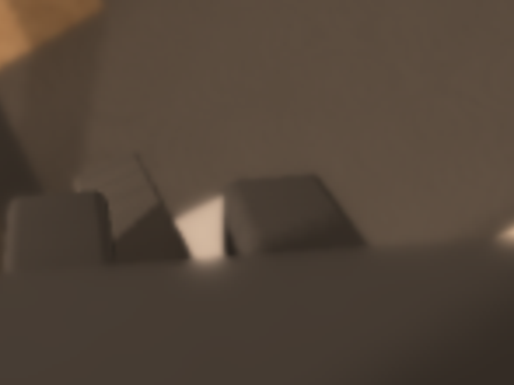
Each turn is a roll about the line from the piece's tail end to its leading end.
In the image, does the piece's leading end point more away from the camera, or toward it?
Away
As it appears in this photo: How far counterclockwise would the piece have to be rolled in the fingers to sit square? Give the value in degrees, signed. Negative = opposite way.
-19.7
